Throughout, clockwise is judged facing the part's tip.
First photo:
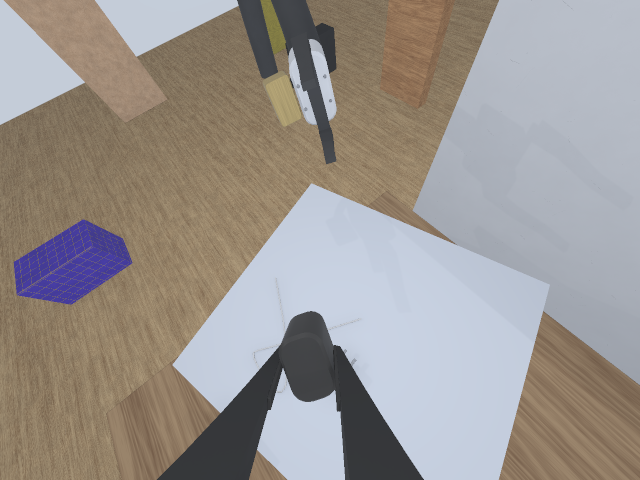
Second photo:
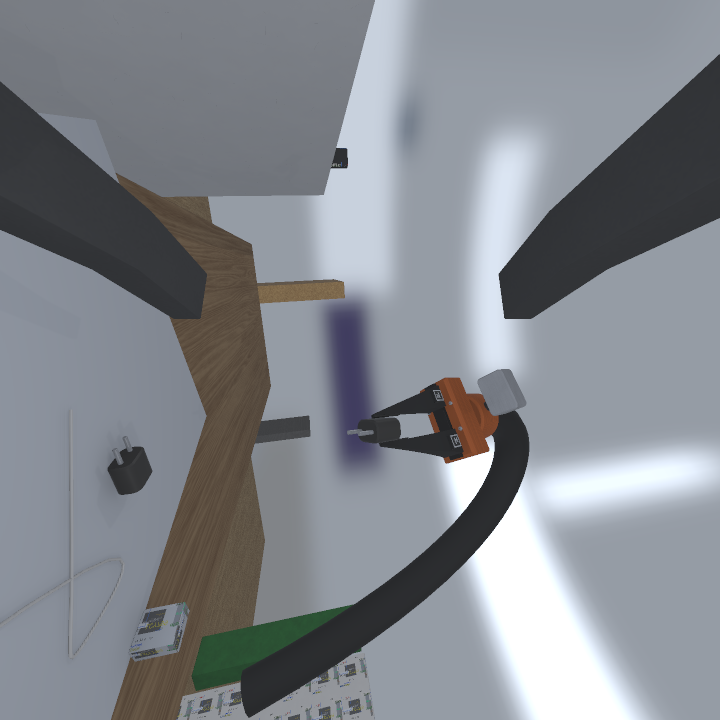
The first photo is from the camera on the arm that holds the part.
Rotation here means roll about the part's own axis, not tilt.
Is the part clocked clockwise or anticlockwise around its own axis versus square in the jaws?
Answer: clockwise
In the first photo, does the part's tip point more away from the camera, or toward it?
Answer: away
